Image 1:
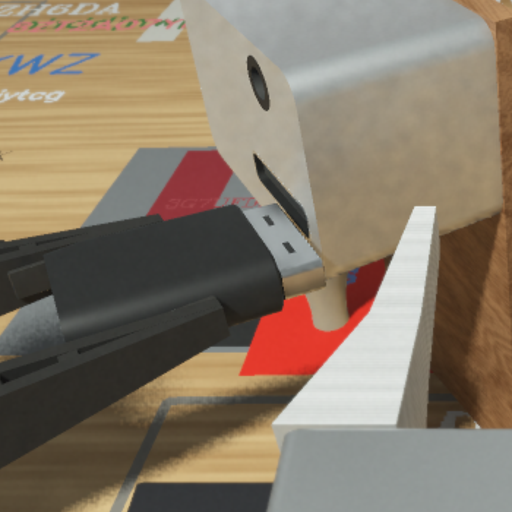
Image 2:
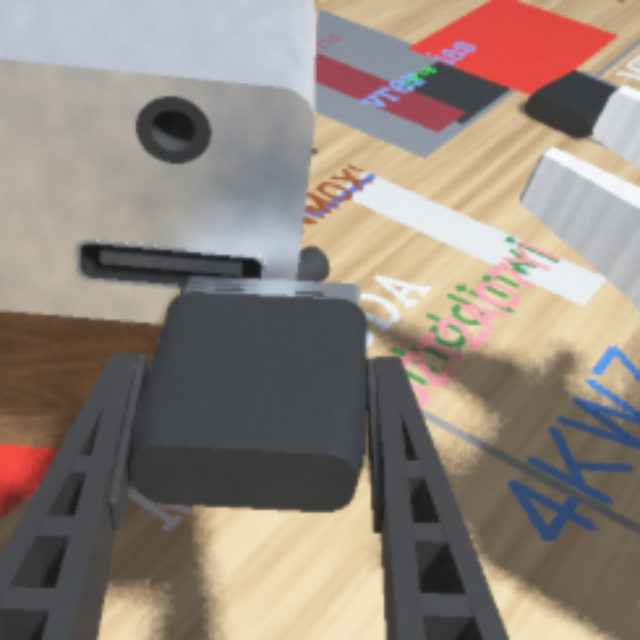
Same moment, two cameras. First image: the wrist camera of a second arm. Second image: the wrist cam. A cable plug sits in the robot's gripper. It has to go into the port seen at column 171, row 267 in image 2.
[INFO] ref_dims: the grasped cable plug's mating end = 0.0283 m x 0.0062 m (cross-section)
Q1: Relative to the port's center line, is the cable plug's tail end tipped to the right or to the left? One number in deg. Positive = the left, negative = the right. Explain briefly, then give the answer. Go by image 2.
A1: Leading end at [271, 294]
30 mm back along its center line: [252, 417]
If it were straight, that would be at [264, 427]
The difference has a component of 12.8 px to the left
At about 7.28 px/mm, that's 12.8 / 7.28 = 1.8 mm
Its tail end leans asin(1.8 / 30) = 3° that way, so its leading end points to the right
Final answer: 3
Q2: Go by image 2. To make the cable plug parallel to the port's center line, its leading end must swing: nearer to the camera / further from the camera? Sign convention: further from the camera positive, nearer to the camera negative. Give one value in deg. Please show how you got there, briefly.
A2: If it were straight, the cable plug would be seen about 38° from end-on
It's seen about 34° from end-on
Its tail end leans 38 - 34 = 4° nearer to the camera, so its leading end points further from the camera
Final answer: -4
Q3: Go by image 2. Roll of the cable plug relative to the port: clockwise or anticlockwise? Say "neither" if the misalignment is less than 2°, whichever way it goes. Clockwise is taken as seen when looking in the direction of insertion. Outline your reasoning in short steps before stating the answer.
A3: Across its leading end, its midline runs from [183, 290] to [359, 299]
Matched to the port, that would run from [183, 284] to [359, 305]
So it's rolled about 5° anticlockwise
Final answer: anticlockwise
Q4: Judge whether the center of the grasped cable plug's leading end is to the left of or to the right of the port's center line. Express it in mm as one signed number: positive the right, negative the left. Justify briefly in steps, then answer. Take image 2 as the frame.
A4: Leading end at [271, 294], port at [171, 267]
Gap along the axis ≈ 2.7 mm
Pushed straight in, it lands at [272, 284]
Its miss has a component of 102.5 px to the right
Scale that way ≈ 6.22 px/mm
Offset = 102.5 / 6.22 = 16.5 mm
Final answer: 16.5
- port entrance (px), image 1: [280, 193]
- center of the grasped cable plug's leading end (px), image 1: [300, 243]
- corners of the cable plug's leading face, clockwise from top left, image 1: [275, 200], [323, 260], [327, 290], [279, 227]
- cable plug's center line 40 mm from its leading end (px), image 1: [71, 305]
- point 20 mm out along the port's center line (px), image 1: [181, 226]
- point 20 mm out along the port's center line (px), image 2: [155, 348]
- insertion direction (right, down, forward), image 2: [0.01, -0.66, 0.75]
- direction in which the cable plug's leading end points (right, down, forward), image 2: [0.06, -0.61, 0.79]
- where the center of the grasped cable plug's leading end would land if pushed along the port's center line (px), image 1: [313, 238]
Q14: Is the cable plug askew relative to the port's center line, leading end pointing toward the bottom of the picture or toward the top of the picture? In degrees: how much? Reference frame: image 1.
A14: down, 5°
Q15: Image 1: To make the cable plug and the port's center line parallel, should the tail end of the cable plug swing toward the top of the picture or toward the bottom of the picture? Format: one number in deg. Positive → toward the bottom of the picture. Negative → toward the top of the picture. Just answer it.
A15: 5
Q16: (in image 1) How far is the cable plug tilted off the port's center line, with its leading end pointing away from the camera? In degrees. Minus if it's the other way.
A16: -1
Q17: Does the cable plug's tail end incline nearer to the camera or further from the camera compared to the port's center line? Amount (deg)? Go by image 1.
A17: further, 1°
